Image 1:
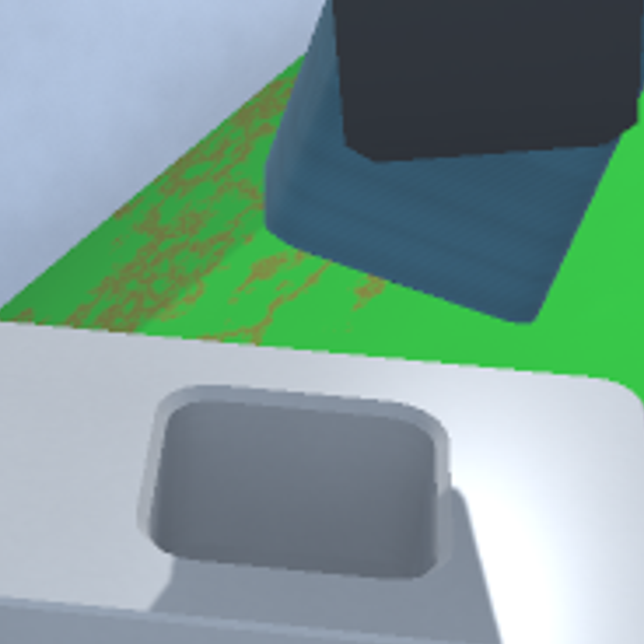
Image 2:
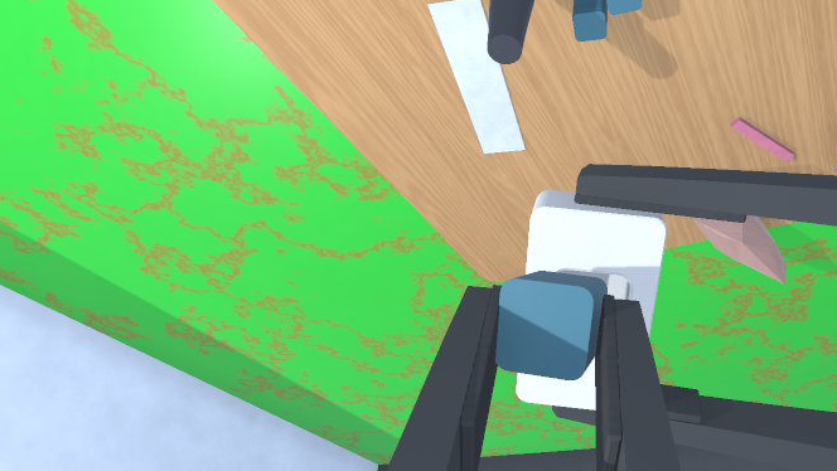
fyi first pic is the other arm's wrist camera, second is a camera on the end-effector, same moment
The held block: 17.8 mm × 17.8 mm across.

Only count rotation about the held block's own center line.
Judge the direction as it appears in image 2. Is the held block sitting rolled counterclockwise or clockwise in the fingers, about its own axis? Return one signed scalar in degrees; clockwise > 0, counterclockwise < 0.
1
